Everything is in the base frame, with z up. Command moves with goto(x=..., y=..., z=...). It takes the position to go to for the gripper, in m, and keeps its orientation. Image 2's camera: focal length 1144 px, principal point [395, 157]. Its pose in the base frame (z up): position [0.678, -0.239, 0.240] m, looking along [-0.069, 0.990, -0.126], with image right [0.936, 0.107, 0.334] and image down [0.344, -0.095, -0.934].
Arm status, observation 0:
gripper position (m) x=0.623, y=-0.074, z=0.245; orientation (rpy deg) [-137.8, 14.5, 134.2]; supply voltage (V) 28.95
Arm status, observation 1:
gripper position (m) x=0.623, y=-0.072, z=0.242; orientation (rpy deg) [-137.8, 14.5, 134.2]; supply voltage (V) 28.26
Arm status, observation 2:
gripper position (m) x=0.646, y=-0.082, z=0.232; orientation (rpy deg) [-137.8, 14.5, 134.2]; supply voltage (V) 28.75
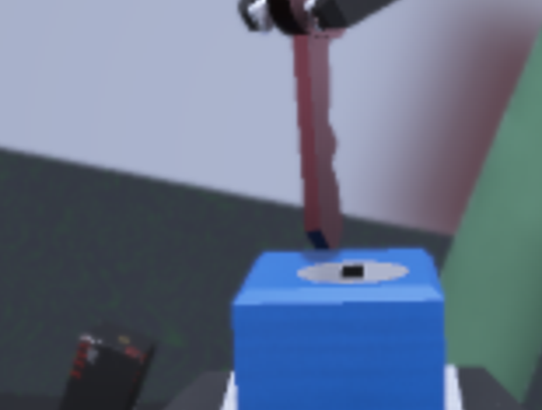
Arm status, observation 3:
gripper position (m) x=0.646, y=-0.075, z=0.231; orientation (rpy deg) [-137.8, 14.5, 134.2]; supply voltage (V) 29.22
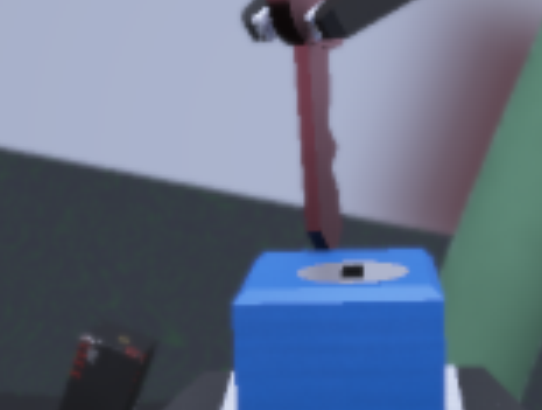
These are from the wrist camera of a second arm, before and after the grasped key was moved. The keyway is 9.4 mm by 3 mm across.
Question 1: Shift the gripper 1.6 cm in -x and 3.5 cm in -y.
goto(x=0.630, y=-0.110, z=0.231)
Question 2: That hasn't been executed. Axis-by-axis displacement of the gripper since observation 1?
x=0.023, y=-0.003, z=-0.011
